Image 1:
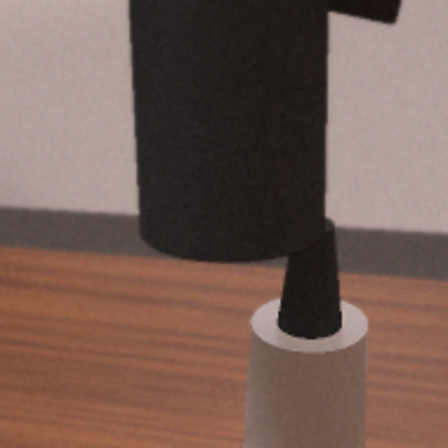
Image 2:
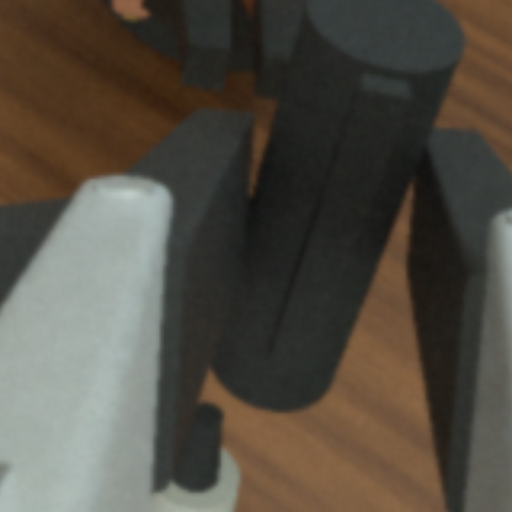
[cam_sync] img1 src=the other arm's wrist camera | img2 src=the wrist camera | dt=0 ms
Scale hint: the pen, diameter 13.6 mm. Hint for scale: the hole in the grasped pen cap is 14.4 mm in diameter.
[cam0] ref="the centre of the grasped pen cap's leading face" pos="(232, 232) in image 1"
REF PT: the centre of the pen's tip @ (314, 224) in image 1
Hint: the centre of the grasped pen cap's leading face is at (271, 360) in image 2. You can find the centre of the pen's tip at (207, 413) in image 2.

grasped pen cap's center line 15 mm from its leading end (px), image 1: (229, 67)
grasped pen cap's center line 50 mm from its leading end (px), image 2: (370, 67)
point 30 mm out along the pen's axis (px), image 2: (250, 229)
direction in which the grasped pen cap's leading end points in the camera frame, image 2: [-0.23, 0.77, 0.60]
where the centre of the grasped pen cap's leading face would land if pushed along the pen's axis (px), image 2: (267, 376)
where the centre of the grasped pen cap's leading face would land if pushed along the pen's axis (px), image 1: (232, 260)
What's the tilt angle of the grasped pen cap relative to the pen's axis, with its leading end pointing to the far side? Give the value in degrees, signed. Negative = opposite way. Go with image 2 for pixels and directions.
7
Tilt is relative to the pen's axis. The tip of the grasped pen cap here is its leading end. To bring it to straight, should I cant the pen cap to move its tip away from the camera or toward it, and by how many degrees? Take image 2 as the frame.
Tip toward the camera, 7°
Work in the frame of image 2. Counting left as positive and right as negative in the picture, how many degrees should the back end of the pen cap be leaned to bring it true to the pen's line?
3°
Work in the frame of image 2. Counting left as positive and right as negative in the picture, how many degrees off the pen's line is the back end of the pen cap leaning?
-3°
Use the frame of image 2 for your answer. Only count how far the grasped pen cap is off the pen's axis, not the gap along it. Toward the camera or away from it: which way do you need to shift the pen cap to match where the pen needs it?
Toward
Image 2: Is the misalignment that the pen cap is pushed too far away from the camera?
Yes
